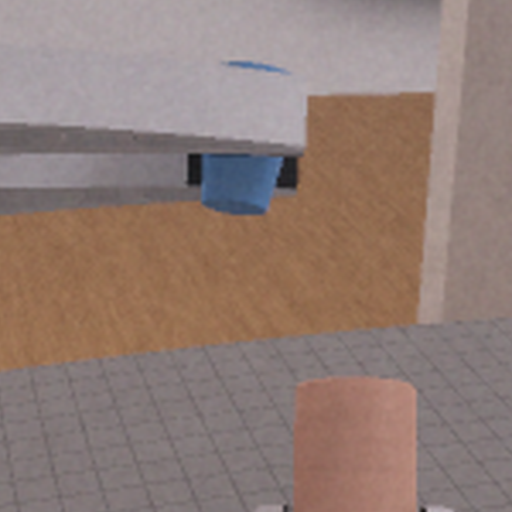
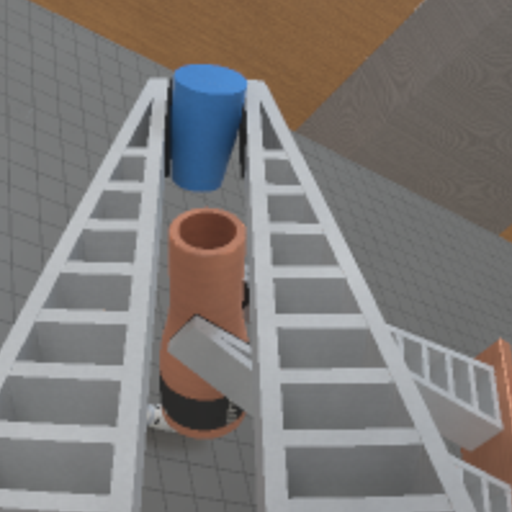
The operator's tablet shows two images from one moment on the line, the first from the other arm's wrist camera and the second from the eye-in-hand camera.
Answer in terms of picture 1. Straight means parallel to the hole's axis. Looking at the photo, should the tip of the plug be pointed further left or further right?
It should be pointed further right.
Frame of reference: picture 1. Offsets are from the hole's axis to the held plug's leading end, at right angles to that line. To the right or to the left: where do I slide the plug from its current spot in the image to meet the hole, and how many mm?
To the right, 20.0 mm
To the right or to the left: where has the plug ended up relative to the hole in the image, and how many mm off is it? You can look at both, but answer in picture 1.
To the left, 20.0 mm
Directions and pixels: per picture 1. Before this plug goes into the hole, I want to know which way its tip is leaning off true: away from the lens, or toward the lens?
Away from the lens
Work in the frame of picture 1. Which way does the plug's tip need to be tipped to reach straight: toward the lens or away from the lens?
Toward the lens, by 6°.
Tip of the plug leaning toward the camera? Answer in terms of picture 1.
No
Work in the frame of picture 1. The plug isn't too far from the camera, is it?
Yes, it is.
